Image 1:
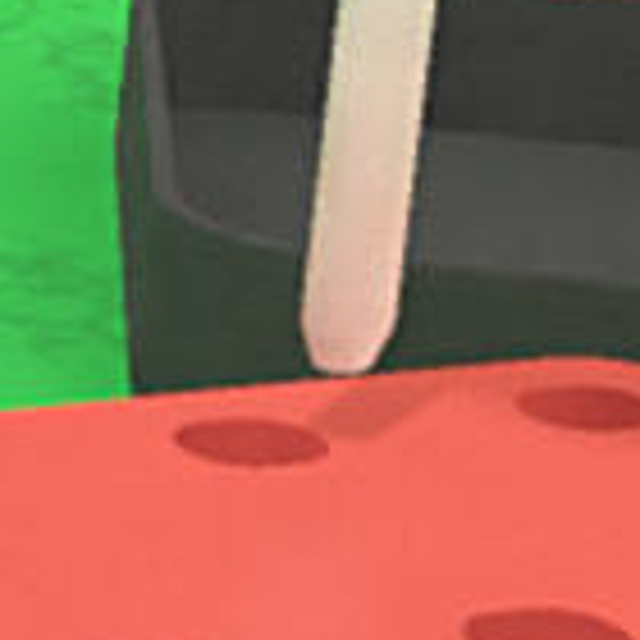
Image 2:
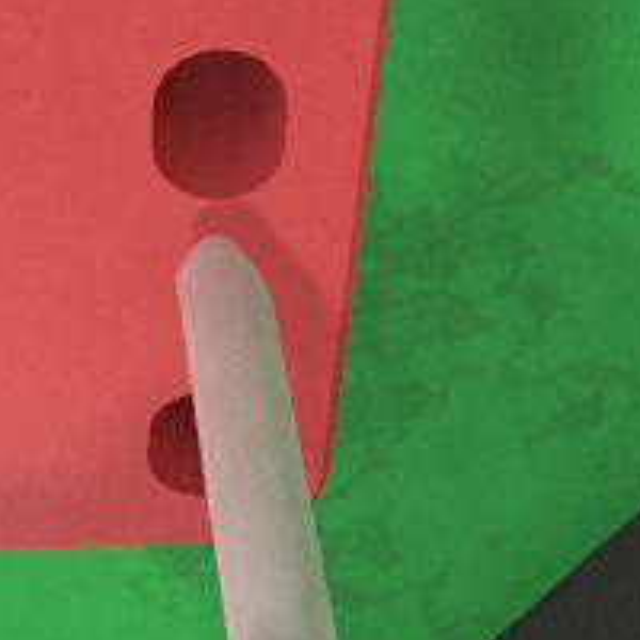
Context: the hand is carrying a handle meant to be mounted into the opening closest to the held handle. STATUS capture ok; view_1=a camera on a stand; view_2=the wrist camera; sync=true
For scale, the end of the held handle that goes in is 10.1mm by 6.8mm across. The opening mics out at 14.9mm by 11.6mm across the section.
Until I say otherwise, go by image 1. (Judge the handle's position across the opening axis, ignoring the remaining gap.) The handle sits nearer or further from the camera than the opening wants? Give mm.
Further, 5.0 mm.
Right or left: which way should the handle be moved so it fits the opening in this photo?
left
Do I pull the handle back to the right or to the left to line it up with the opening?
left
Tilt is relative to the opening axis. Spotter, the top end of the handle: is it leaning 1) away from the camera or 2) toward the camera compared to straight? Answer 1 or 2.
1
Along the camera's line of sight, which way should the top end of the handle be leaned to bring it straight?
Toward the camera
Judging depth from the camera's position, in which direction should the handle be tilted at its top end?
Toward the camera's position
